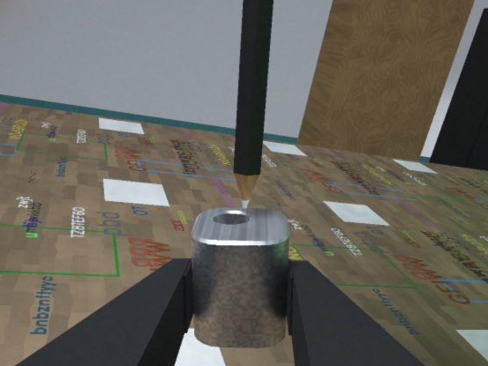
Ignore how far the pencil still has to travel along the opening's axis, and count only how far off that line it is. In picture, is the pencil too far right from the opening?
Yes

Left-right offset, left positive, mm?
-4.1 mm

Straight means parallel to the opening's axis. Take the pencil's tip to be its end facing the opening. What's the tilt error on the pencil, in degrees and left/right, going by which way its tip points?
3° left

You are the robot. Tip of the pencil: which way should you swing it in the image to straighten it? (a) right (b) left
a

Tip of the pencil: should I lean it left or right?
Right.
